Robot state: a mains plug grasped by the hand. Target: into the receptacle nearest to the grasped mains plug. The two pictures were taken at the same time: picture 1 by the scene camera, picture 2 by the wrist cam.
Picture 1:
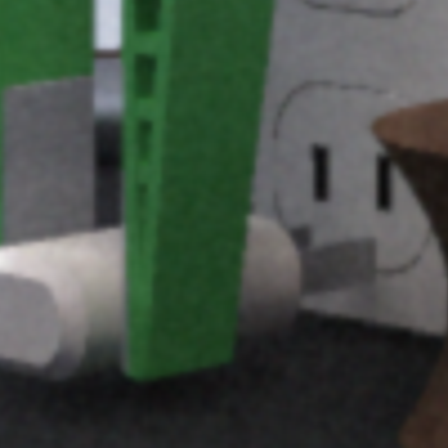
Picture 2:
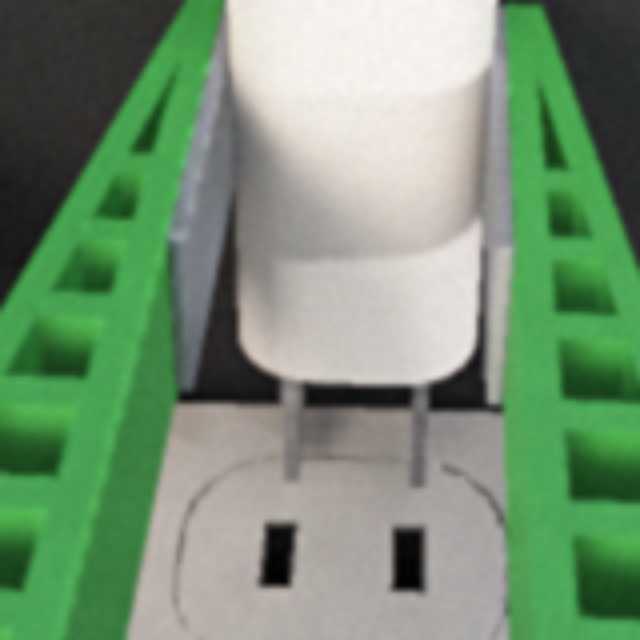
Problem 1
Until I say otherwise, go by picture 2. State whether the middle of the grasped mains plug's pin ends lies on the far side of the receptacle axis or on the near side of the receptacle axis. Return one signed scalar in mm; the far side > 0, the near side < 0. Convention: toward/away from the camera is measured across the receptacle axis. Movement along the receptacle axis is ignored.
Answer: 10
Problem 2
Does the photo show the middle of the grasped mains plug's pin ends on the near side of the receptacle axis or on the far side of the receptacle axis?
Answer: Far side
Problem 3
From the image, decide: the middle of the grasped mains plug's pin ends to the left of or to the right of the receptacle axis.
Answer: Right
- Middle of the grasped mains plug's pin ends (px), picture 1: (341, 252)
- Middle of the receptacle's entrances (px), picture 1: (352, 177)
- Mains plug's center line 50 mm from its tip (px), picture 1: (71, 305)
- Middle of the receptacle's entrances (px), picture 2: (343, 556)
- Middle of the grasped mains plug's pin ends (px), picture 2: (356, 464)
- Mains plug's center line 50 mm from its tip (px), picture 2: (361, 53)
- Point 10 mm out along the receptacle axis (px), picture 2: (343, 482)
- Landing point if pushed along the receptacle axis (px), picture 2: (356, 474)
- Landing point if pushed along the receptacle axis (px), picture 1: (348, 251)
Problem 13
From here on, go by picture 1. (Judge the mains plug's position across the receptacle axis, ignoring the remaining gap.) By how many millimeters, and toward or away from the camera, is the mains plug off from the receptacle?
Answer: 3 mm away from the camera.
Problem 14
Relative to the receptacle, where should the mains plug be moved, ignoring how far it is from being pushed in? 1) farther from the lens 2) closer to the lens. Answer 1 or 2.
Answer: 2
